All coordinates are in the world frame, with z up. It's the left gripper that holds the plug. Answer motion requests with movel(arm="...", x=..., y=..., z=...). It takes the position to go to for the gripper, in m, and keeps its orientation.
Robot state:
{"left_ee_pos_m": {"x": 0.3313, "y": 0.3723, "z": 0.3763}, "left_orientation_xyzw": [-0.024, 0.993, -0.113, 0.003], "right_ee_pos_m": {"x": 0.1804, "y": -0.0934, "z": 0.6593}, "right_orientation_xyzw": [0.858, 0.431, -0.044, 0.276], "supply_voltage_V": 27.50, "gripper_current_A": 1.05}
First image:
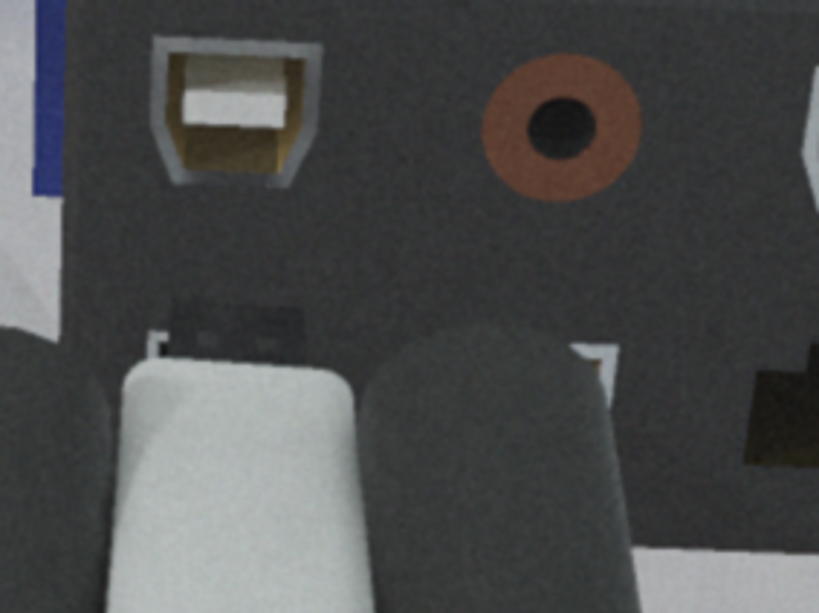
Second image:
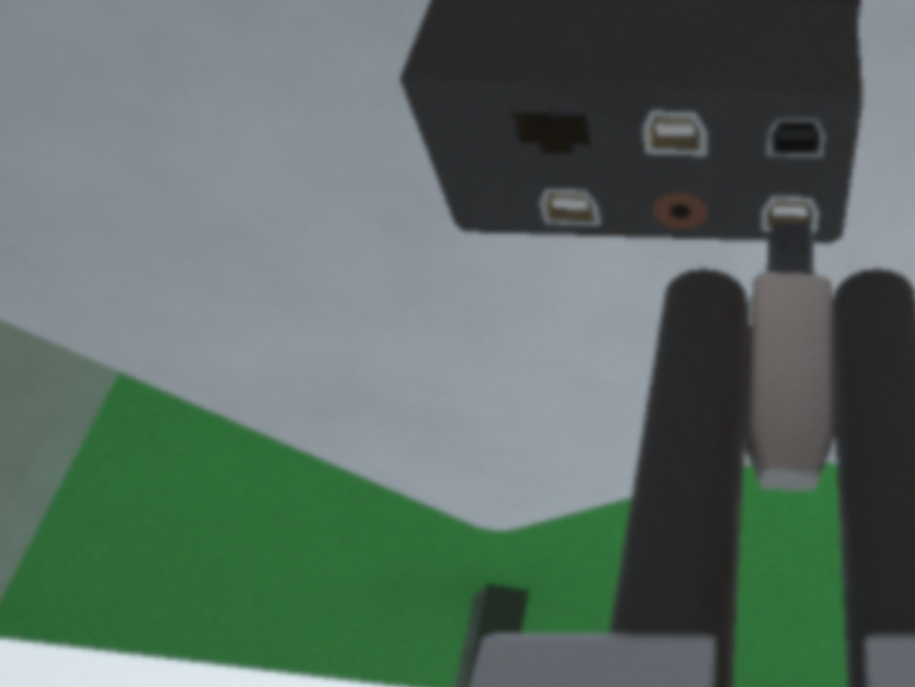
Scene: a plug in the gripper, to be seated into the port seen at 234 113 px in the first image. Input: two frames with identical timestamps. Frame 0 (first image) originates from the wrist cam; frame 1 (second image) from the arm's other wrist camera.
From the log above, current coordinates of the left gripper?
{"x": 0.3313, "y": 0.3723, "z": 0.3763}
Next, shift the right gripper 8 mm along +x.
movel(arm="right", x=0.1884, y=-0.0934, z=0.6593)
